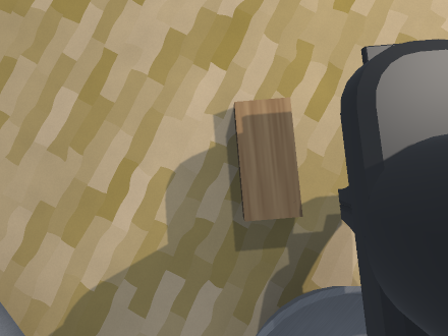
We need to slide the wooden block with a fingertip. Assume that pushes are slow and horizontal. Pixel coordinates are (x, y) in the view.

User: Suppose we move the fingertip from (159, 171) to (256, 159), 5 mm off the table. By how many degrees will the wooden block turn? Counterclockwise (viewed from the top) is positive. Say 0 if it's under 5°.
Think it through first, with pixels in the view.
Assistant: In the view, it goes mostly right.
The center of mass is at (266, 158).
The push's line passes through the center of mass.
Pushing right, through the center of mass, slides it with almost no turn.
Answer: 0
